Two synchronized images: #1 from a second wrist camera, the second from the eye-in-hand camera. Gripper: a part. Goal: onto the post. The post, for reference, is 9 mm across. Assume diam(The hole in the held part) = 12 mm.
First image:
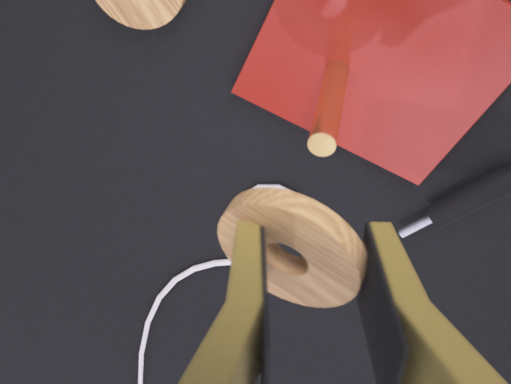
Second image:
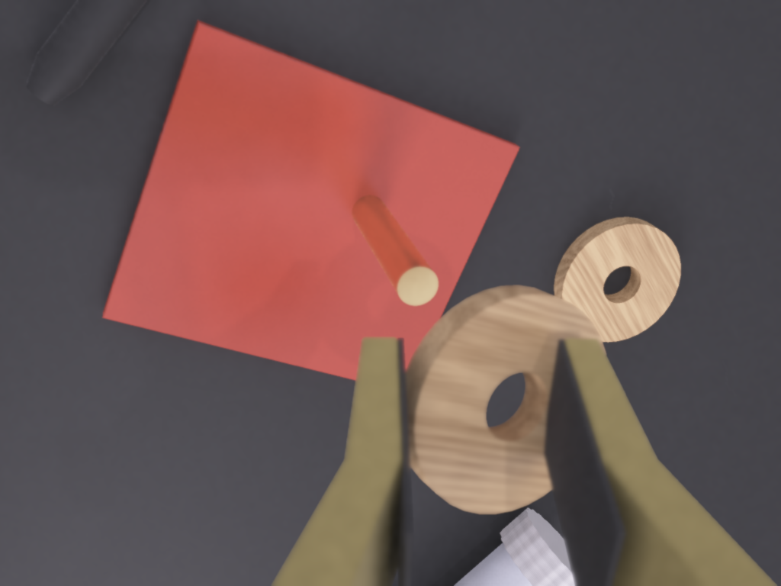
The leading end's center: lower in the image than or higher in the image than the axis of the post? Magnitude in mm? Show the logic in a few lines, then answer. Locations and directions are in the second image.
Leading end at (496, 393), post at (417, 286)
Gap along the axis ≈ 43.1 mm
Pushed straight on, it lands at (425, 288)
Its miss has a component of 2.4 px toward the bottom of the picture
Scale that way ≈ 4.29 px/mm
Offset = 2.4 / 4.29 = 0.6 mm
Final answer: 0.6 mm lower
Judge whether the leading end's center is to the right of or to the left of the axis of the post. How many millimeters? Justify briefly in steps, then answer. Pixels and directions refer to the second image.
Leading end at (496, 393), post at (417, 286)
Gap along the axis ≈ 43.1 mm
Pushed straight on, it lands at (425, 288)
Its miss has a component of 7.2 px to the right
Scale that way ≈ 4.58 px/mm
Offset = 7.2 / 4.58 = 1.6 mm
Final answer: 1.6 mm right
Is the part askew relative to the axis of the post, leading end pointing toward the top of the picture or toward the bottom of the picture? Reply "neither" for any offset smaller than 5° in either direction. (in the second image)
down
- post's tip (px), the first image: (321, 145)
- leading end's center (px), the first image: (295, 241)
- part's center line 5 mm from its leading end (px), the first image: (287, 256)
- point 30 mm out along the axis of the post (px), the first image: (308, 209)
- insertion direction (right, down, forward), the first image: [0.21, -0.64, 0.74]
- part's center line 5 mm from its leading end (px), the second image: (513, 404)
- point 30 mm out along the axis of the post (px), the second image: (462, 354)
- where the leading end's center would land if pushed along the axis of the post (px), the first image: (316, 142)
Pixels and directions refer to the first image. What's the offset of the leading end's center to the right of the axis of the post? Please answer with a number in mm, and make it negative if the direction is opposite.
-1.6
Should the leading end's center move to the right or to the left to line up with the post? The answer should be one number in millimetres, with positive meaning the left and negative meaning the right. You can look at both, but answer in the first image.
-1.6
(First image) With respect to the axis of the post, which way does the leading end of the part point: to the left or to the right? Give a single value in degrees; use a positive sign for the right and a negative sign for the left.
12
